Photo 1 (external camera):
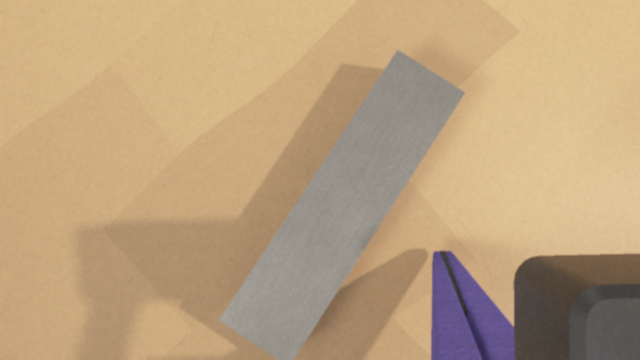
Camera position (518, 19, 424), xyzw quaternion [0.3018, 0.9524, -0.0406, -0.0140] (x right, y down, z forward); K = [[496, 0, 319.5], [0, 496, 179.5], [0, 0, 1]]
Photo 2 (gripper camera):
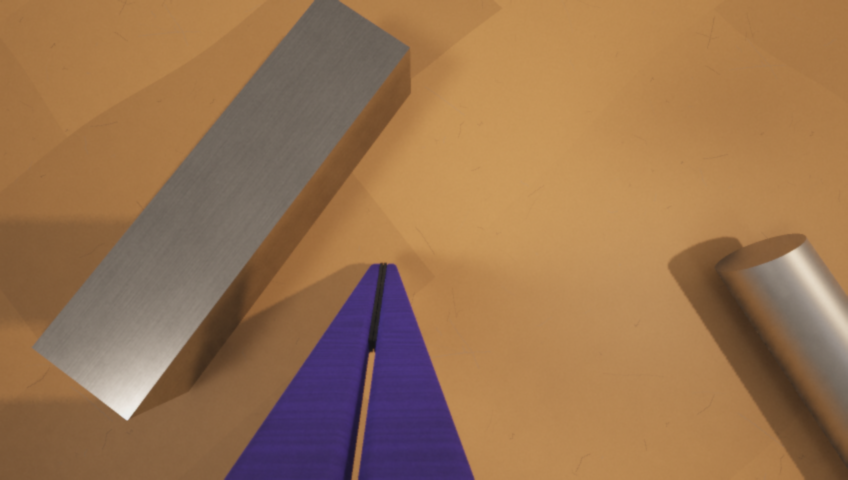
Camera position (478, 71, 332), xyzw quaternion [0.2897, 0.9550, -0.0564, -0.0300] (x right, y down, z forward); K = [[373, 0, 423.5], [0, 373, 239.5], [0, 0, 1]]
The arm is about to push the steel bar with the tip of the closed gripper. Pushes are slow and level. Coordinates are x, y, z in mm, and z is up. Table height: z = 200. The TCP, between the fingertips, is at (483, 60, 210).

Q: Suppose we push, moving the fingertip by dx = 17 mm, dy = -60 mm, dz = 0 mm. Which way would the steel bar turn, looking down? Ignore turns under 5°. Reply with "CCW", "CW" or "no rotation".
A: CCW

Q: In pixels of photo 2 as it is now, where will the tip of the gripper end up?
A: (242, 147)

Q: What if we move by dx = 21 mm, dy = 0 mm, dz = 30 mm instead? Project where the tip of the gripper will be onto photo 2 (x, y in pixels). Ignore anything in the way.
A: (301, 309)

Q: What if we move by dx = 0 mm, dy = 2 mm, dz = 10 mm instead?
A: (384, 270)
